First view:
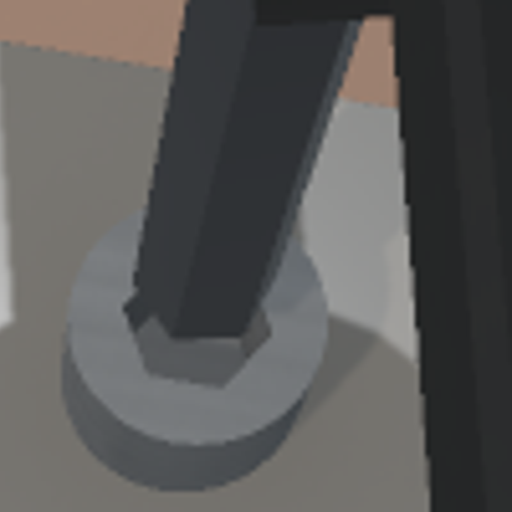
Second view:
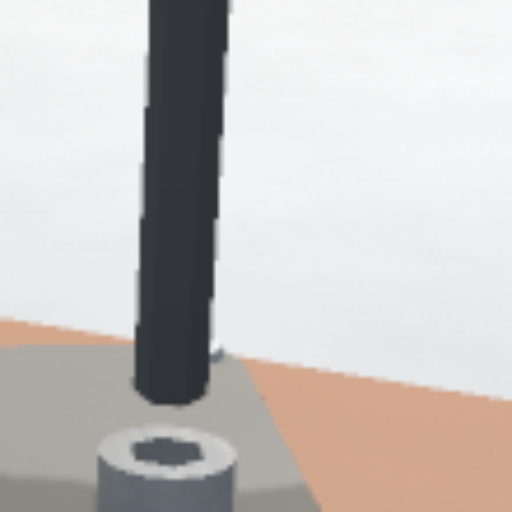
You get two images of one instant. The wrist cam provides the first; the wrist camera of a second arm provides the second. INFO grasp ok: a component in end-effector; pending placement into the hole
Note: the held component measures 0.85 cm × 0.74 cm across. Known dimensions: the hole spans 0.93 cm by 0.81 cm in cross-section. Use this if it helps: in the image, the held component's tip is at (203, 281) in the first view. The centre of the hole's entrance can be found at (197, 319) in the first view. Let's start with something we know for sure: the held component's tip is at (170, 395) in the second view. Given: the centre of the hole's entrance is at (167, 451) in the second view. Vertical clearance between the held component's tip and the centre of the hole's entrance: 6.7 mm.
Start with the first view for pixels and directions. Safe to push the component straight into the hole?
Not yet. Roll the component 14° clockwise, as seen from its upper end. Then slide it straight in.
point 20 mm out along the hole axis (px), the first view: (229, 201)
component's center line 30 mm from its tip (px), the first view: (259, 73)
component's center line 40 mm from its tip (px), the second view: (187, 40)
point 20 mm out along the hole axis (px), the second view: (175, 283)
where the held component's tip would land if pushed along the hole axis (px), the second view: (167, 451)
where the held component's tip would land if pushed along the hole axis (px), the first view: (194, 318)
